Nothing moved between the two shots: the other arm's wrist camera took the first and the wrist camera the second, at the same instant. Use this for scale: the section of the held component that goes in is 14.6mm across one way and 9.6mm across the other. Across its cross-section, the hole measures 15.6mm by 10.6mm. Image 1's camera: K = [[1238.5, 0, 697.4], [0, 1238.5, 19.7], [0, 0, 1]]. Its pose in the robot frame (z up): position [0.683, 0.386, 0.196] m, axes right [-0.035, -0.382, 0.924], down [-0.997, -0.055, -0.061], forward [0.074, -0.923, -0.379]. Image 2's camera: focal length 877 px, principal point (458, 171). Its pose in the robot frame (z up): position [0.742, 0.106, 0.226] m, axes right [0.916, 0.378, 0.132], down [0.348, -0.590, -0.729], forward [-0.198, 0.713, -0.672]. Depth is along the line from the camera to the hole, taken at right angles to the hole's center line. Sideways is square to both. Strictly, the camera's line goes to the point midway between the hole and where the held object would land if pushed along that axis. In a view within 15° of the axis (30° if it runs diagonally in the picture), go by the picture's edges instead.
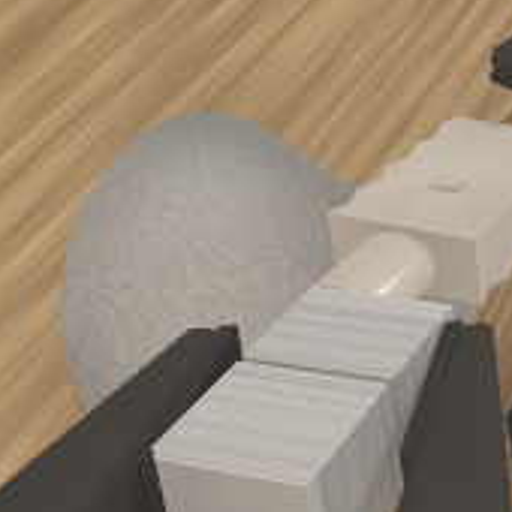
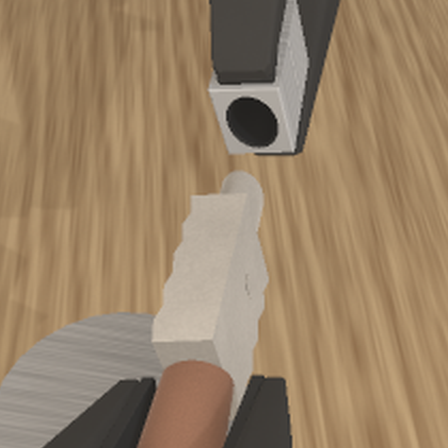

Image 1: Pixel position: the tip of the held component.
(342, 313)
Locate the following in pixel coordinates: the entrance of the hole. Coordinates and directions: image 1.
(390, 343)
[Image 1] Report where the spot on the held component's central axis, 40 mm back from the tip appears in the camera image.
(481, 188)
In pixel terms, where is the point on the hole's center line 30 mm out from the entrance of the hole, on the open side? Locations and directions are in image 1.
(480, 235)
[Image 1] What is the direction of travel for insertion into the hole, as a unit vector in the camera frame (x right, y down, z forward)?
[-0.26, 0.35, -0.90]
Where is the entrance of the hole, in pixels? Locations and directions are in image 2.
(252, 123)
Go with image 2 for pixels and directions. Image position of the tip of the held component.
(243, 192)
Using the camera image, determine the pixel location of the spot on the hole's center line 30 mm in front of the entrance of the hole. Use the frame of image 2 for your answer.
(231, 221)
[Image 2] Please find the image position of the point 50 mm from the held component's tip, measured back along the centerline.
(202, 363)
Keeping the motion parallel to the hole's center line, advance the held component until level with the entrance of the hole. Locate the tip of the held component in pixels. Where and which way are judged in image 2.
(249, 162)
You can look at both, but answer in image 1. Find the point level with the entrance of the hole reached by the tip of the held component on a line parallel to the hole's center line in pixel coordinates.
(307, 351)
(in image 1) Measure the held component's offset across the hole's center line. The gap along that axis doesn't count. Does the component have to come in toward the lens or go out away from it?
in
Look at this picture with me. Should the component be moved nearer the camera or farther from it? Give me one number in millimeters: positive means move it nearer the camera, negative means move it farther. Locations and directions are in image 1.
+11.5 mm
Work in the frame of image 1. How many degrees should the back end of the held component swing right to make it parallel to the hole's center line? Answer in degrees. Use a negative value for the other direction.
-4
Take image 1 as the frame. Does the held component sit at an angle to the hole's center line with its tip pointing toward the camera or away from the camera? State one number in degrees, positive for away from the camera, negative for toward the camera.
5
